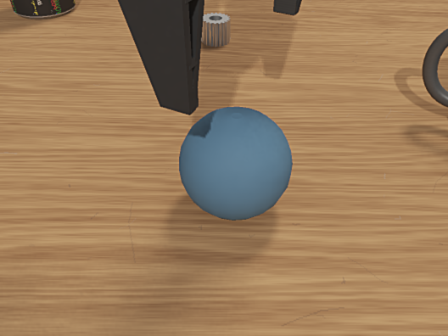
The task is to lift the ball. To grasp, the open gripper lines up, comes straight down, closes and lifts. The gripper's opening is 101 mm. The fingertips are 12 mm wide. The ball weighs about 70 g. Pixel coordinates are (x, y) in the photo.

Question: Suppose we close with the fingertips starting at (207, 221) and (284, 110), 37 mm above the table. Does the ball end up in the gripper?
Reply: Yes.
